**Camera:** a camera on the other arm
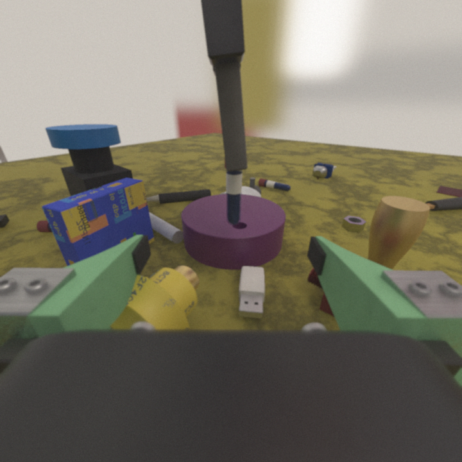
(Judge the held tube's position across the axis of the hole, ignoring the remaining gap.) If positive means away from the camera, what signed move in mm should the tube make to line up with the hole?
+14.3 mm
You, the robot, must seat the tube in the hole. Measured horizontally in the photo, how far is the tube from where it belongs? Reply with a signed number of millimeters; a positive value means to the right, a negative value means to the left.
-4.1 mm
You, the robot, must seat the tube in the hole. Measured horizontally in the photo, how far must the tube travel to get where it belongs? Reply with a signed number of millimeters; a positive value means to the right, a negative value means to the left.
+4.1 mm
